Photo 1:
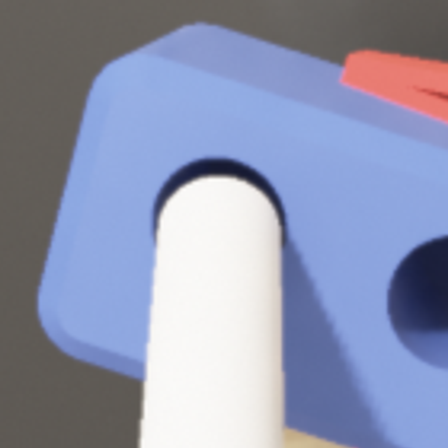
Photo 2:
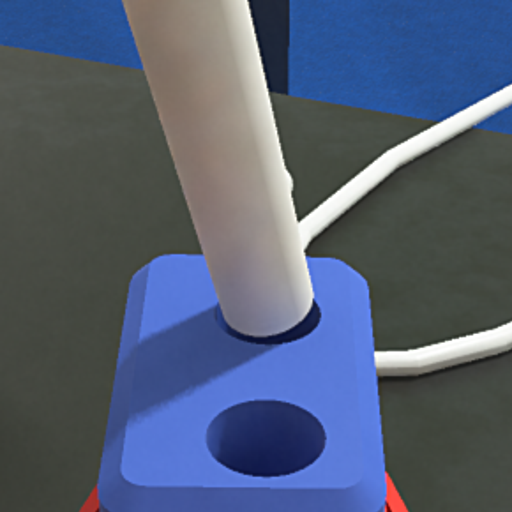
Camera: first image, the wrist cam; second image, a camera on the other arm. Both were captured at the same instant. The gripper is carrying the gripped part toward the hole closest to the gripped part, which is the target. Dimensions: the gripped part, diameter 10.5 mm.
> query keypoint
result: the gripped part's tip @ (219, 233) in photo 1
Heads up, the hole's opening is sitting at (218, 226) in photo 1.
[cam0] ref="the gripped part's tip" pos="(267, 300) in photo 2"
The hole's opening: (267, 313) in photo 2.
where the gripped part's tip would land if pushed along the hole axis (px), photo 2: (267, 315)
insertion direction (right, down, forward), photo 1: [0.14, -0.33, 0.93]
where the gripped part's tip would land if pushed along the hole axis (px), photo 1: (224, 228)
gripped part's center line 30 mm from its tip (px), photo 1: (214, 401)
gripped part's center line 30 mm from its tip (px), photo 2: (207, 81)
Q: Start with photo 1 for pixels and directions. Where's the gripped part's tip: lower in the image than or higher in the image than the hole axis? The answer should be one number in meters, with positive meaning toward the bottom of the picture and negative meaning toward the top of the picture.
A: 0.0002
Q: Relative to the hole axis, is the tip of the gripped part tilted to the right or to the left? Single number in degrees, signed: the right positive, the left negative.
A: -10
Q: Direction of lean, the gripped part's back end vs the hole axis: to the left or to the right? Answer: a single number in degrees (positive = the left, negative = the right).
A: -10
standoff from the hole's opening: 0.0021 m
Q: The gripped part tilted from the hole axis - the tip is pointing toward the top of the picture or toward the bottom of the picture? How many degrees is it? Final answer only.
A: up, 15°
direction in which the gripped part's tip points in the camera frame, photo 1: [-0.04, -0.56, 0.83]
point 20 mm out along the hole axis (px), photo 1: (170, 271)
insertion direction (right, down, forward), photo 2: [-0.04, 0.73, 0.68]
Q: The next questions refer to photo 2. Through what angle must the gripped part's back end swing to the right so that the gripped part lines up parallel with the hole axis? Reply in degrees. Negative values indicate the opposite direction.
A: 11
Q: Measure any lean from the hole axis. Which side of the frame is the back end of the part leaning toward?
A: Left
